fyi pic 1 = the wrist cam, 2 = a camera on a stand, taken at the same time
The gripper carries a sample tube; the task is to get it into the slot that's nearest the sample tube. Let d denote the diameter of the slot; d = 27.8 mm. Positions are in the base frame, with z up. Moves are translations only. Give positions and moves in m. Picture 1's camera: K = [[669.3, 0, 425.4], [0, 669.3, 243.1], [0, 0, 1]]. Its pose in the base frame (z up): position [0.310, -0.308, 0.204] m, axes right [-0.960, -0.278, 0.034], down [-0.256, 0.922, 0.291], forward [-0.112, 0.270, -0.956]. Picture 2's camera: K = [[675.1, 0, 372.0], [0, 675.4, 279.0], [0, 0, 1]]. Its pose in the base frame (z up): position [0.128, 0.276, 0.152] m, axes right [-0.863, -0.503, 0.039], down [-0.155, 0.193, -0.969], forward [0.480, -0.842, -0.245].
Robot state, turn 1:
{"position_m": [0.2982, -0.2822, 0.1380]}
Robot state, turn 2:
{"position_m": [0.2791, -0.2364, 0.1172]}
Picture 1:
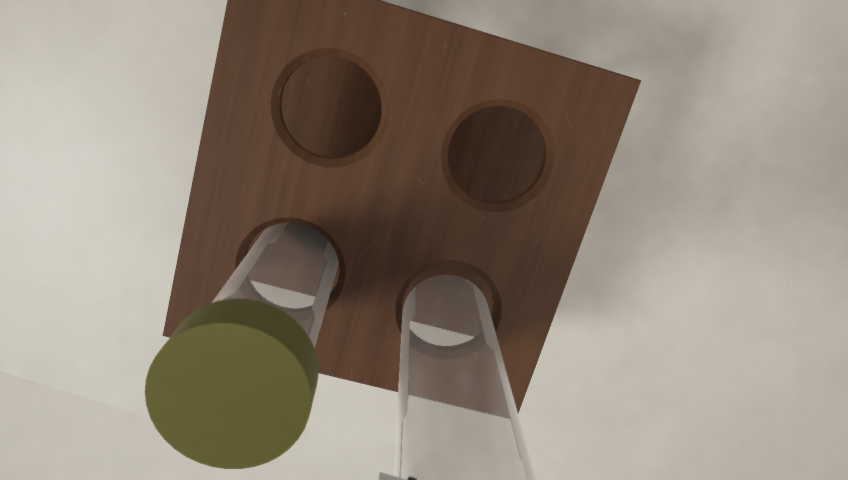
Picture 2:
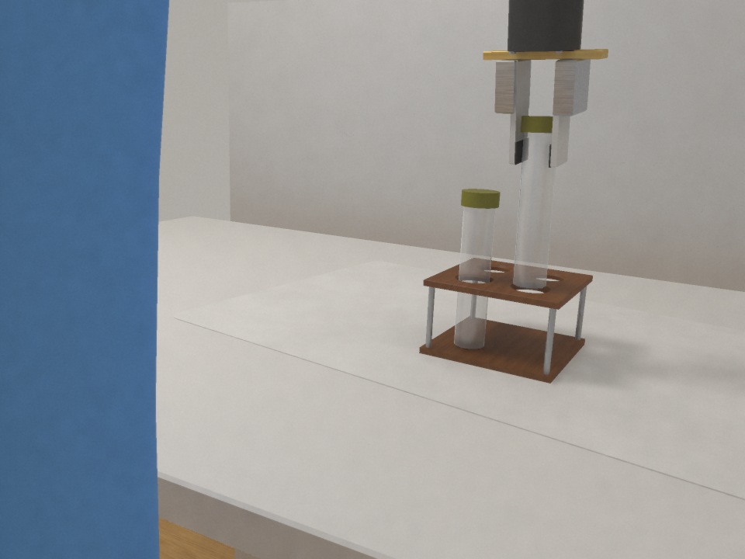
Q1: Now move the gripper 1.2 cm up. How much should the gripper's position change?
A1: [0.0000, 0.0000, 0.0120]

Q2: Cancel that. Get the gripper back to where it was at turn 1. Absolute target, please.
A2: [0.2982, -0.2822, 0.1380]
